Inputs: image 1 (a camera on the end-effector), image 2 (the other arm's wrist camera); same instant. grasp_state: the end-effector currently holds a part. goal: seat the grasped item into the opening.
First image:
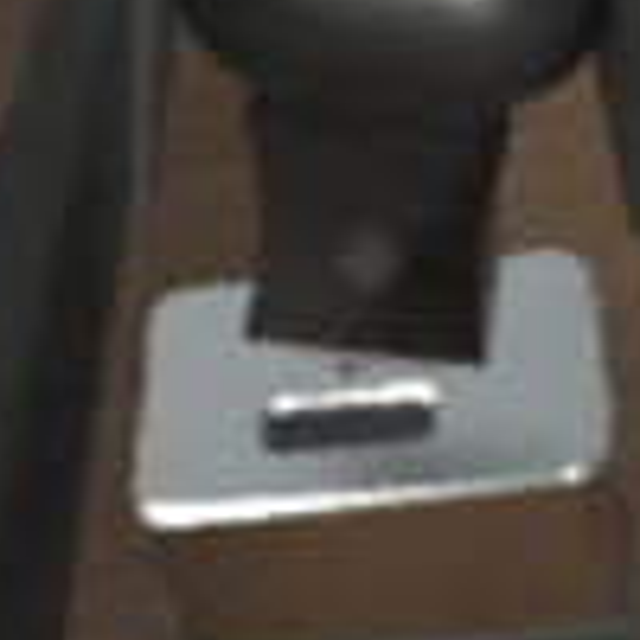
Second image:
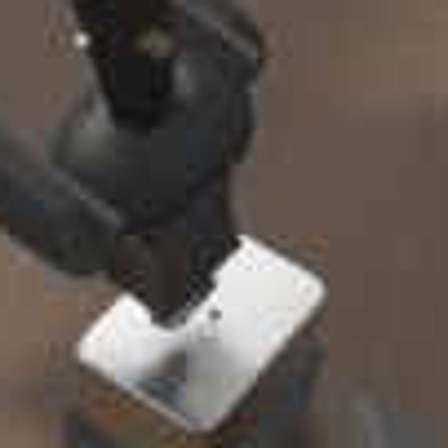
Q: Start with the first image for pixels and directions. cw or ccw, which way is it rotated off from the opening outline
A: cw
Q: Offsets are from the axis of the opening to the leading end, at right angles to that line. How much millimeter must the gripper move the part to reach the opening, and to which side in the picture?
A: 3 mm to the left
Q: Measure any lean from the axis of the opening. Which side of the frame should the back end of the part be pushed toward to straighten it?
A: Left
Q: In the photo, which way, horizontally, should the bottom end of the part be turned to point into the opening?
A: Right
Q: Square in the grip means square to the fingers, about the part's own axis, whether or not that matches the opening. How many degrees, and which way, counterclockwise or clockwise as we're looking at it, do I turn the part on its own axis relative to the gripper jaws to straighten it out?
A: 7 degrees counterclockwise
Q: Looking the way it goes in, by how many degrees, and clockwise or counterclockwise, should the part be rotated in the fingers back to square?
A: It should be rotated 7° counterclockwise back to square.
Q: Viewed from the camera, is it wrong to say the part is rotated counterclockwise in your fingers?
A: Yes
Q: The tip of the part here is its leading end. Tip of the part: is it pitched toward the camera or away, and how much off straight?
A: Away, 4°
